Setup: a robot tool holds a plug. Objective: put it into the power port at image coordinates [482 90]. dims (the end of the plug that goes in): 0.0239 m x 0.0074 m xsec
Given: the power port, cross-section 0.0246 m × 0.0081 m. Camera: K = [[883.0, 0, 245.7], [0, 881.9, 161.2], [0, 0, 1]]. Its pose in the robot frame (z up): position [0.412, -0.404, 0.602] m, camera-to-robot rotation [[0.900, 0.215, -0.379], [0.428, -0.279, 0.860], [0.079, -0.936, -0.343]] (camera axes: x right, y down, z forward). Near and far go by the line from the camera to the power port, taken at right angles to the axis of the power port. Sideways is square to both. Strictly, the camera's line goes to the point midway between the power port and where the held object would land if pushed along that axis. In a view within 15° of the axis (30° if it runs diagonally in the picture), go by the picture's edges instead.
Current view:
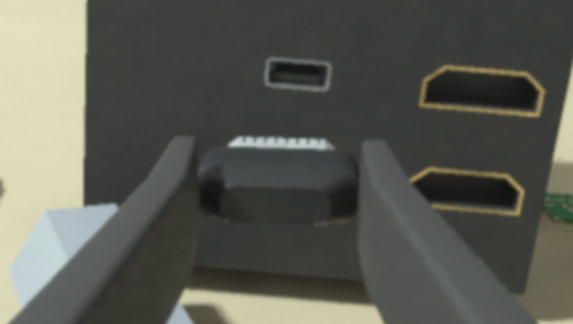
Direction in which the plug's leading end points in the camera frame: [0.08, -0.30, 0.95]
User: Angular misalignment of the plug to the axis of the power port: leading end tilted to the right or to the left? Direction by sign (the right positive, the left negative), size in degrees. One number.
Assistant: 1
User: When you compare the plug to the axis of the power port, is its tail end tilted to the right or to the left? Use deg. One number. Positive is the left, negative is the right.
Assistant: 1
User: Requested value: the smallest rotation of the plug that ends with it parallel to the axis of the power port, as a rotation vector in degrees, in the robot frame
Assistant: [2, 1, 2]
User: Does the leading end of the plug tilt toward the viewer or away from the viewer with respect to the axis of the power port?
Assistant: Away
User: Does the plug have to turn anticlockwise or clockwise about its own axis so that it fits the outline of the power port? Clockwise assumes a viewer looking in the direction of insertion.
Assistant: Clockwise
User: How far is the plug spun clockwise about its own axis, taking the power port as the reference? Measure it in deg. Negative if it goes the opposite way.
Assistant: -4
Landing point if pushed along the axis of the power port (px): (281, 123)
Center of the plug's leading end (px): (281, 156)
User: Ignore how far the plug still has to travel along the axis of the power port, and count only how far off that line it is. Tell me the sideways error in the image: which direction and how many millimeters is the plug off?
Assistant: Left, 42.9 mm
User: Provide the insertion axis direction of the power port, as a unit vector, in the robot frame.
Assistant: [-0.39, 0.92, 0.00]
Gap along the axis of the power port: 21.8 mm
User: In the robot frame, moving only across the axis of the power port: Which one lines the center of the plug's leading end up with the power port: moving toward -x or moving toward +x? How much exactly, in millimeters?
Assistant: 38.9 mm +x
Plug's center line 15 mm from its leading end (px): (278, 180)
